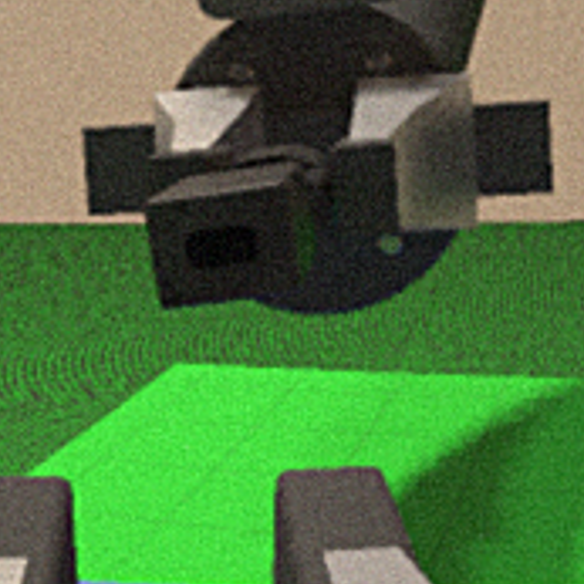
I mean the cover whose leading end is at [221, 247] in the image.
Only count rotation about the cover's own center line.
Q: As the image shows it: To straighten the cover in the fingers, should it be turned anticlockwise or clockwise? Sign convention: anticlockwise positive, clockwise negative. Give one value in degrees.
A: -5
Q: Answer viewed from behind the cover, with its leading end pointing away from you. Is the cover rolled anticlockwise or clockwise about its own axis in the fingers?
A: Clockwise
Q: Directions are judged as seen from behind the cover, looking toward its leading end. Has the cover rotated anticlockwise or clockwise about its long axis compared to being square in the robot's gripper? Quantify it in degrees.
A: Clockwise, 5°
